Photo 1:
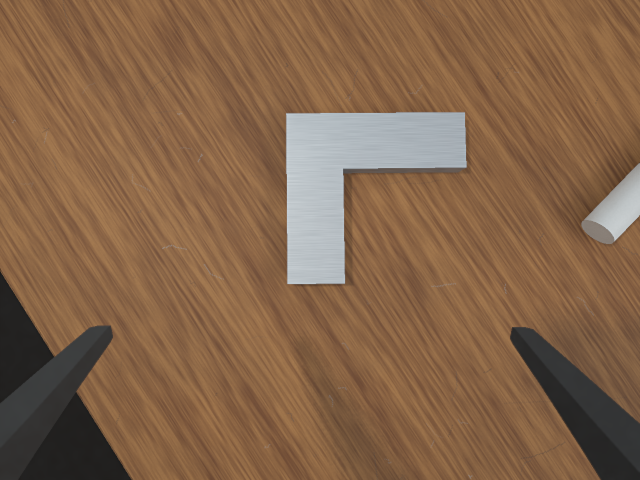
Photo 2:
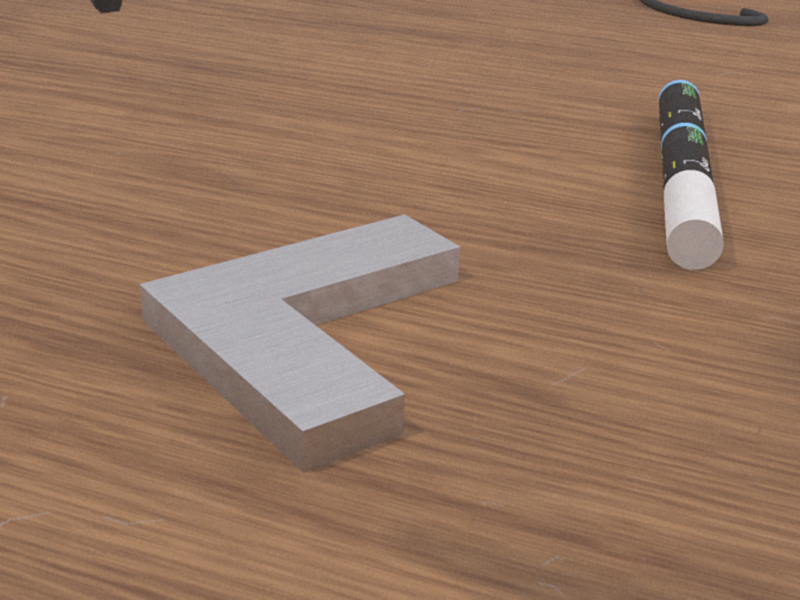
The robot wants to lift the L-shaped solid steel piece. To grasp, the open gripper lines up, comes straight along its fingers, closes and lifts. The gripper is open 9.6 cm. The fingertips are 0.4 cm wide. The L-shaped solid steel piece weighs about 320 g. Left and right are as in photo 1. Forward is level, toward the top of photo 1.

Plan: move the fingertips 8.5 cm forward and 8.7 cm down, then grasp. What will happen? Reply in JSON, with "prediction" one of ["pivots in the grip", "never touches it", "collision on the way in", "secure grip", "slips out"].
{"prediction": "never touches it"}
